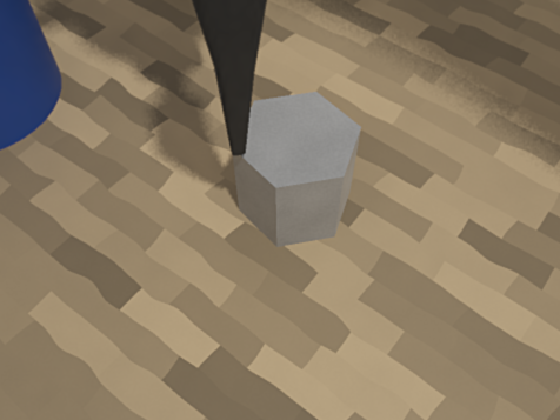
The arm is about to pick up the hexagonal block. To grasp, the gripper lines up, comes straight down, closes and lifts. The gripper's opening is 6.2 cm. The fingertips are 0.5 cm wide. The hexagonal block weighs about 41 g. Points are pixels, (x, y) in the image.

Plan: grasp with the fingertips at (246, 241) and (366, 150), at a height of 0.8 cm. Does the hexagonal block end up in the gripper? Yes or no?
Yes
